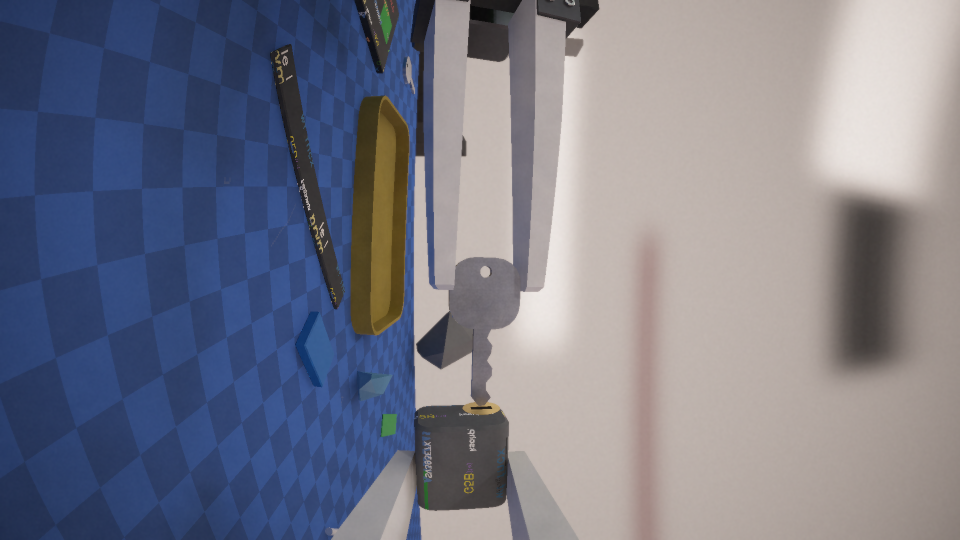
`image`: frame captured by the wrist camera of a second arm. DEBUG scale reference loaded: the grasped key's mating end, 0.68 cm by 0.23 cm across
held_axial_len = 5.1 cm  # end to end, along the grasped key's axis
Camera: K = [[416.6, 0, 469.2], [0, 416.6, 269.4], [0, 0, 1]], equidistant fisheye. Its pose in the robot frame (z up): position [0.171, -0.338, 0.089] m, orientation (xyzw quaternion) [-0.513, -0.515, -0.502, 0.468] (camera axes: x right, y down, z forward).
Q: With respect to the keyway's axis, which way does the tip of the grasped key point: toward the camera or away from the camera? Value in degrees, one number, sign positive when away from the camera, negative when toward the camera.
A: -3

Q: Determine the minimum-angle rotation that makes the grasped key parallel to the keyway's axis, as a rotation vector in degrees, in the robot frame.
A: [0, -1, 3]

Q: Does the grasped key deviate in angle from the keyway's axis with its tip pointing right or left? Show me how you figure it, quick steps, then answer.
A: Tip at (480, 404)
50 mm back along its center line: (485, 259)
If it were straight, that would be at (481, 259)
The difference has a component of 3.9 px right
At about 3.0 px/mm, that's 3.9 / 3.0 = 1.3 mm
Its back end leans asin(1.3 / 50) = 1° that way, so its tip points left
Answer: left

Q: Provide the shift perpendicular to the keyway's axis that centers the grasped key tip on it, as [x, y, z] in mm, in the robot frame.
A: [0.0, -1.5, 0.3]

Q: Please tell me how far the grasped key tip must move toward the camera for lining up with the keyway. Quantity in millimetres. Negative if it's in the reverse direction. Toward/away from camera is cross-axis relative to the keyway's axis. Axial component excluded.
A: 1.5

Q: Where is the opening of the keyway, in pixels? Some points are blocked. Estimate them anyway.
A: (481, 408)

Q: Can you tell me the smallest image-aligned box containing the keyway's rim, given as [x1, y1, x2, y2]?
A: [470, 406, 492, 409]

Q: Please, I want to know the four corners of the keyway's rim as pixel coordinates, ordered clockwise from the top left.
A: (470, 407), (491, 406), (492, 408), (471, 409)

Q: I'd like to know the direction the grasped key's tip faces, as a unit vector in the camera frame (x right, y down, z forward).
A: [-0.03, 1.00, -0.02]

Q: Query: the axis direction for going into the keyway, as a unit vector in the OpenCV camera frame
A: [0.00, 1.00, 0.03]

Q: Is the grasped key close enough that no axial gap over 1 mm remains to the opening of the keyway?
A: yes

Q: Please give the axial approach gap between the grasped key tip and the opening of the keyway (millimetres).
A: 0.6

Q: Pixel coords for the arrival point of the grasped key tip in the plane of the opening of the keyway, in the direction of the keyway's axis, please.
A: (480, 406)
